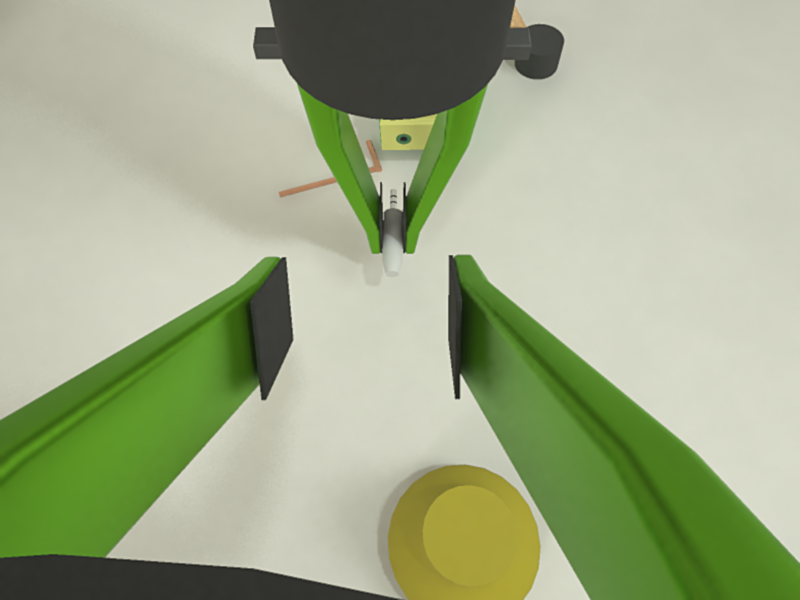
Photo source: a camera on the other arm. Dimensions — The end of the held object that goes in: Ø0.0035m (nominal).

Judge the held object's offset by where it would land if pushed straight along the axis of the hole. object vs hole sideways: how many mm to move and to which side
5.0 mm, right

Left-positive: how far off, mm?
5.0 mm

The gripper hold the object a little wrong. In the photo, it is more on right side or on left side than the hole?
Left side
